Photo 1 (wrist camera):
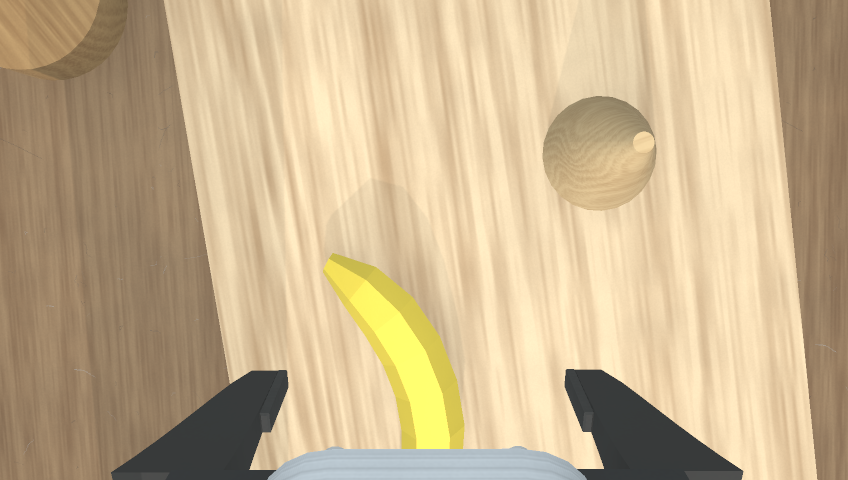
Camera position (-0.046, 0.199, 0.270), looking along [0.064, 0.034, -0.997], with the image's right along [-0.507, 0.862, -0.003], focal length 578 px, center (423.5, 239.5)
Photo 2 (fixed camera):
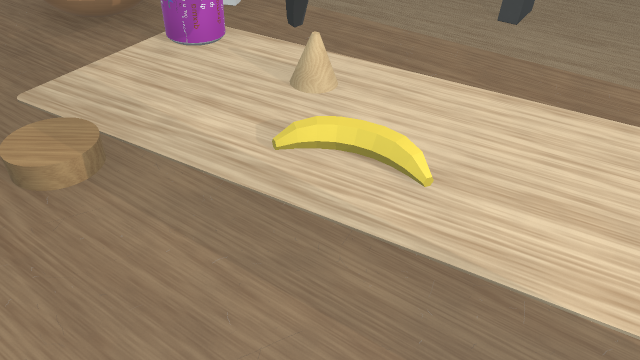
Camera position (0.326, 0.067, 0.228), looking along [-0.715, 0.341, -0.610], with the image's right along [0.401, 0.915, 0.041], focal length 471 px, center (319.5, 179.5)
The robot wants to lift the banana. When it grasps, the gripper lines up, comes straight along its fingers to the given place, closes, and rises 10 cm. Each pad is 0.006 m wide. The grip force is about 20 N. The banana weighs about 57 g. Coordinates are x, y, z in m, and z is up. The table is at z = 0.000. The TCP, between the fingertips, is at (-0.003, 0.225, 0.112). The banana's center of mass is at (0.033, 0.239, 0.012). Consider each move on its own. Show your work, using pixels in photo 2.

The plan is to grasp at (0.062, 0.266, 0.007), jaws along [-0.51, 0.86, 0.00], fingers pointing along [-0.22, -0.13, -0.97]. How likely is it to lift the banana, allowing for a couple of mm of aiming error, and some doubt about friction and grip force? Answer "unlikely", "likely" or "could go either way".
Open fingertips: (377, 180) and (421, 138)
Their height above the table: 0.007 m
Way in: clear.
The fingers overlap it by 0.016 m from their tips.
Width at the pads: 0.027 m
Once gripped, the pads press on it about 10° from head-on.
Weight: about 57 g
Center of mass: (356, 141)
The pads can hold that.
Answer: likely

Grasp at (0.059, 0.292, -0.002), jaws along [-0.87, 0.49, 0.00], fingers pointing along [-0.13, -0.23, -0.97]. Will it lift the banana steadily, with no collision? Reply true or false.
Open fingertips: (426, 185) and (419, 134)
Their height above the table: -0.002 m
Way in: a finger hits the banana at (429, 173).
Answer: false

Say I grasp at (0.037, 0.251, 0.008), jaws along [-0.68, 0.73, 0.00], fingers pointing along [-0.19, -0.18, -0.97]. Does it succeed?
Open fingertips: (355, 168) and (383, 124)
Their height above the table: 0.008 m
Way in: clear.
The fingers overlap it by 0.019 m from their tips.
Width at the pads: 0.028 m
Once gripped, the pads press on it head-on.
Weight: about 57 g
Center of mass: (356, 141)
The pads can hold that.
Answer: Yes.

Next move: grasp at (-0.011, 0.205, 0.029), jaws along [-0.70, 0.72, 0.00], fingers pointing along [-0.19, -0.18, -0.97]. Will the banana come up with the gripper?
Open fingertips: (281, 127) and (317, 88)
Their height above the table: 0.029 m
Way in: clear.
Between the pads: nothing. They close 0.008 m short of it.
Answer: No
